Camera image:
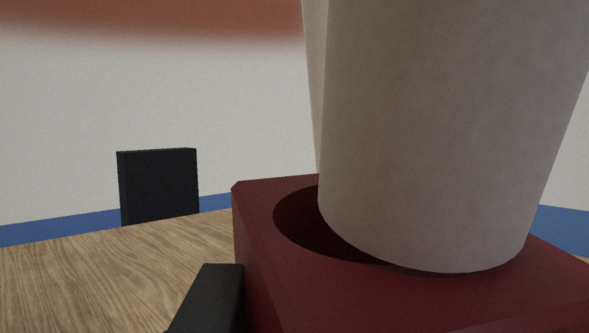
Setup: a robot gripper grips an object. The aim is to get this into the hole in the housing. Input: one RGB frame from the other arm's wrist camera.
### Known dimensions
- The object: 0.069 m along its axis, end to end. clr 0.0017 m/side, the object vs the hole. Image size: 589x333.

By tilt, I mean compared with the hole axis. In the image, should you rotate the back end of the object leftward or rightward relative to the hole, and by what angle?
Leftward, 4°

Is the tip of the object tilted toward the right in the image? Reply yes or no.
no

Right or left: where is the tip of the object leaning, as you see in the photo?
left

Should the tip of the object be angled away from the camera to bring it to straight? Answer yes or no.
no

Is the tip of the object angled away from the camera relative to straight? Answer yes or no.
yes

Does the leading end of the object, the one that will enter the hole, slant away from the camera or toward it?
away

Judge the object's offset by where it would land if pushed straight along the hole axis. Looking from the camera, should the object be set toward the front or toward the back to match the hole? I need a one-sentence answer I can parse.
It should be set toward the back.

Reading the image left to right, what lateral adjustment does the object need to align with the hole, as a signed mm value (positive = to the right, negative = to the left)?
-7.3 mm

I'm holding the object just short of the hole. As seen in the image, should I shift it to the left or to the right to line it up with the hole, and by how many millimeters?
To the left, 7.3 mm

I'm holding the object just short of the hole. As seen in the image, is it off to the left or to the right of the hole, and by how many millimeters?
To the right, 7.3 mm
